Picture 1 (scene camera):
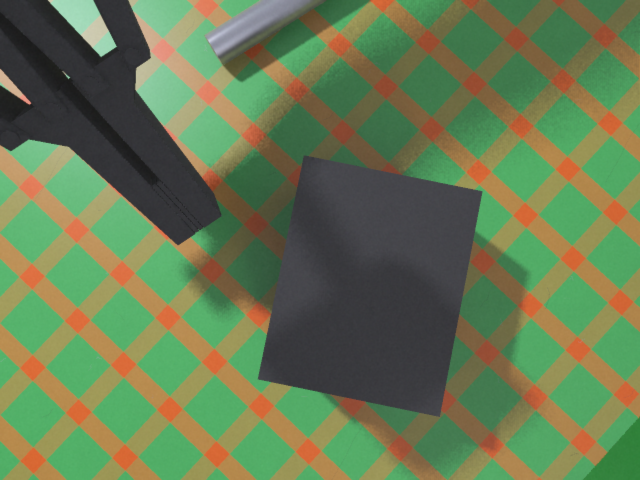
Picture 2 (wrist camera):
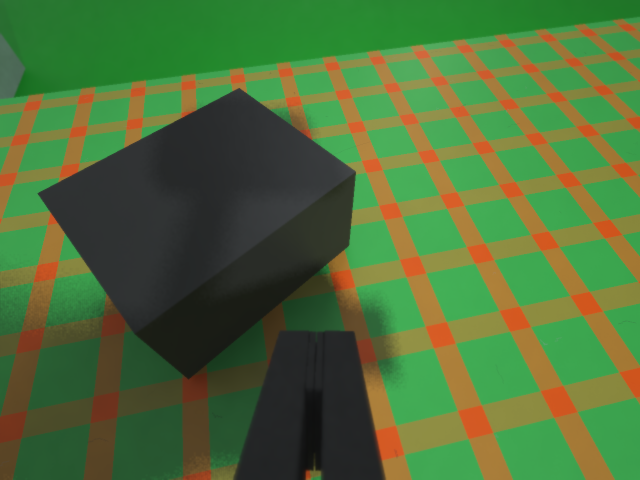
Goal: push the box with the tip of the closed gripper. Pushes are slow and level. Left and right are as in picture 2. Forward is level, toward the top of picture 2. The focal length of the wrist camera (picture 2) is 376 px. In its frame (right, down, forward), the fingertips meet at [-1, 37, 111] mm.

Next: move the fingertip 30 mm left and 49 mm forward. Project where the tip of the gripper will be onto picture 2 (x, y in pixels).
[237, 231]

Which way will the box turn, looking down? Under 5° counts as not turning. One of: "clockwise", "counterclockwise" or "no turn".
no turn

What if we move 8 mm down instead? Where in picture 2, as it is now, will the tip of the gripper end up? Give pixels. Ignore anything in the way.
[317, 372]

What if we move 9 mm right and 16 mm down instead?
[345, 379]

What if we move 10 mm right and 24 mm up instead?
[357, 337]

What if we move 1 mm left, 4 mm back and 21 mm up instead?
[312, 357]

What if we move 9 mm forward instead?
[317, 336]

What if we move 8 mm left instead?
[290, 365]
